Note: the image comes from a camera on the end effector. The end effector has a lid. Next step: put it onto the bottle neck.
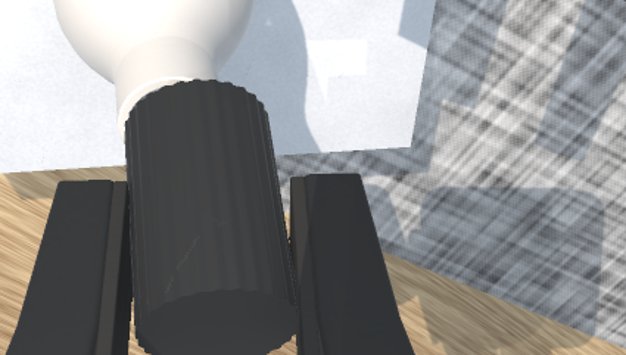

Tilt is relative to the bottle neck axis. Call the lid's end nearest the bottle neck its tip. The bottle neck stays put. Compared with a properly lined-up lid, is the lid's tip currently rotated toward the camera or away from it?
The tip is rotated 15° toward the camera.

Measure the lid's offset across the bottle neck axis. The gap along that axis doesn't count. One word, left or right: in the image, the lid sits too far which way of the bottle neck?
right

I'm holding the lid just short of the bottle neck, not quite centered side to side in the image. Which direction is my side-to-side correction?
Leftward.

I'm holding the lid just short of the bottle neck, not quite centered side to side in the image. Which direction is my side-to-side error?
Rightward.

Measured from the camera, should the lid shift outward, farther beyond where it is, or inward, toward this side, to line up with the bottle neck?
Outward

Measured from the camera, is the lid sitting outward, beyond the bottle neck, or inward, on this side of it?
Inward

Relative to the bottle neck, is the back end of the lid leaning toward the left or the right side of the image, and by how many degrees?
Toward the left side, 2 degrees

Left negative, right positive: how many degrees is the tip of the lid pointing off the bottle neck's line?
2°

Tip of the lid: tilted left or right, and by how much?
Right by 2°
